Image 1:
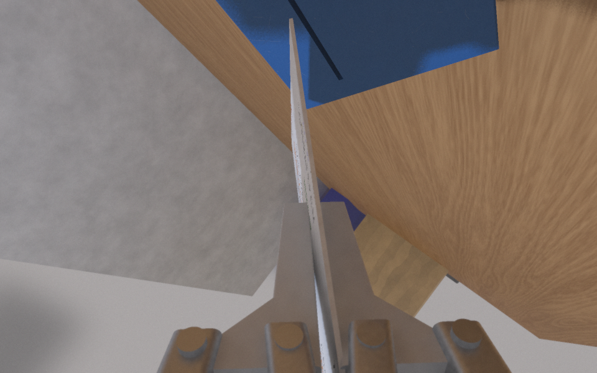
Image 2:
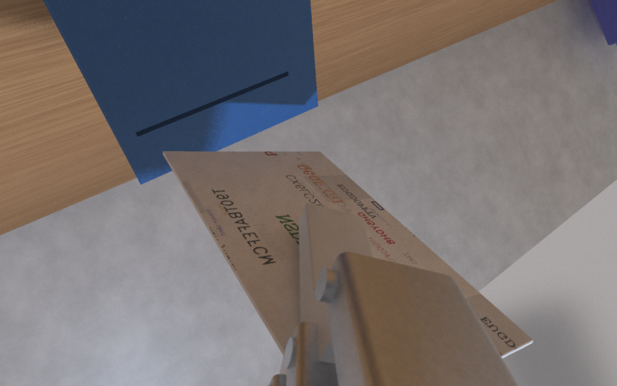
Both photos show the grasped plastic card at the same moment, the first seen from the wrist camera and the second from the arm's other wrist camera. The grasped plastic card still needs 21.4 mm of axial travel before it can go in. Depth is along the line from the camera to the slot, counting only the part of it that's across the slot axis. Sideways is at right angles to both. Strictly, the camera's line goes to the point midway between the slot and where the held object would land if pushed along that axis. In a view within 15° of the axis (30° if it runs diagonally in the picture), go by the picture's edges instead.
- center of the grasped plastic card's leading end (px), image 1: (292, 92)
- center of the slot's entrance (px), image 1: (309, 29)
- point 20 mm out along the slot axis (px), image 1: (312, 80)
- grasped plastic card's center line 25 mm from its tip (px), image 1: (301, 163)
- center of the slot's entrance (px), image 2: (217, 102)
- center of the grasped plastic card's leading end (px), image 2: (250, 152)
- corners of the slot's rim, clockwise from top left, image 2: (137, 131), (286, 71), (287, 76), (139, 136)
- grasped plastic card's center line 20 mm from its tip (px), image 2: (280, 185)
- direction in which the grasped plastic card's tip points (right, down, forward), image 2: [-0.51, -0.53, 0.67]
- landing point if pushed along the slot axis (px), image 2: (222, 118)
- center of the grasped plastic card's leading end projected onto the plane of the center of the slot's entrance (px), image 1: (290, 37)
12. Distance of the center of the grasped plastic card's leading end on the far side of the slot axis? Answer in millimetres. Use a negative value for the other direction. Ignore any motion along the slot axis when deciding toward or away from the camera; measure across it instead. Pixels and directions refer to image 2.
7
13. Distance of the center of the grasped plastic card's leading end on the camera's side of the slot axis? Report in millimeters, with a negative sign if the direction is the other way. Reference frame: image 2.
-7
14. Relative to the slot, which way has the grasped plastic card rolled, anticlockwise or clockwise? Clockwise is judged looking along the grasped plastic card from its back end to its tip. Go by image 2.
clockwise
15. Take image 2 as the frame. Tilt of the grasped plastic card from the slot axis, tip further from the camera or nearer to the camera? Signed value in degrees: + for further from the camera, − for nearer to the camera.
5
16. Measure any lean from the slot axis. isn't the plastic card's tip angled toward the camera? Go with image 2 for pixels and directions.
no
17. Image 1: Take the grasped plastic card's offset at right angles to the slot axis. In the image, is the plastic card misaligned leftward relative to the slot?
Yes
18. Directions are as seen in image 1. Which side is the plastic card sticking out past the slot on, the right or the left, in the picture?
left
